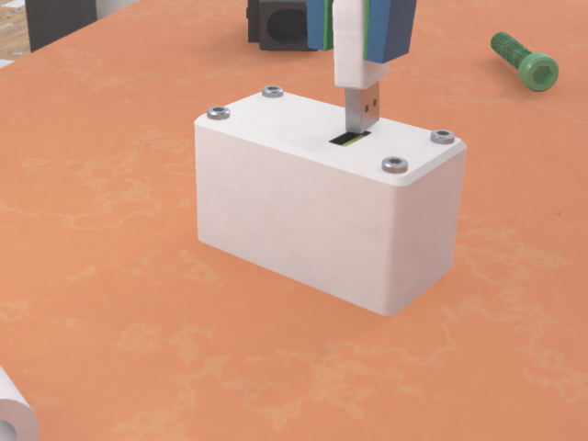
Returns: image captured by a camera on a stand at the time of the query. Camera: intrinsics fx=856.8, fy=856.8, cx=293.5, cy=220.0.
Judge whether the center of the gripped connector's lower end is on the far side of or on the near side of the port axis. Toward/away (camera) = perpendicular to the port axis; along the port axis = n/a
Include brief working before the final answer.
Tip at (362, 126), port at (350, 137)
Gap along the axis ≈ 0.9 mm
Pushed straight in, it lands at (362, 129)
Its miss has a component of 8.3 px to the far side
Scale that way ≈ 1.42 px/mm
Offset = 8.3 / 1.42 = 5.8 mm
Answer: Far side
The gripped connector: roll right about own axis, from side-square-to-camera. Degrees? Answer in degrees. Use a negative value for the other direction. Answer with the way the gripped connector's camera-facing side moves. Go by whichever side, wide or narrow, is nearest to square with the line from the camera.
-24
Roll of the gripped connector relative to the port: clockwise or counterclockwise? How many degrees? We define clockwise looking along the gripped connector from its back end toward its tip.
9° counterclockwise
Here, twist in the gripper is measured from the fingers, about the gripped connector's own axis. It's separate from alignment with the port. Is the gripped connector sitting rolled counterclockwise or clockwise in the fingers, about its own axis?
Counterclockwise
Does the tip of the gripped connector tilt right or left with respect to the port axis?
Right
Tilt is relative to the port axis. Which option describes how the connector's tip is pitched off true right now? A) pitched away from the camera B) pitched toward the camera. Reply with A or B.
B
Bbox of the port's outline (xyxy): [327, 127, 373, 147]
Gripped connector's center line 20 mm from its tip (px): (361, 48)
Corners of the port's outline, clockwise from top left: (327, 141), (355, 127), (373, 132), (345, 147)
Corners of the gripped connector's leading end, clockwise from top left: (345, 132), (364, 118), (379, 120), (361, 134)
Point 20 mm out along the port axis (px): (354, 59)
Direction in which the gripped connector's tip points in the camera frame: [0.05, 0.91, 0.41]
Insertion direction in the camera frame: [-0.02, 0.89, 0.45]
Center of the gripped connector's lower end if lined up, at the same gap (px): (350, 133)
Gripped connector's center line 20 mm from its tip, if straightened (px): (367, 49)
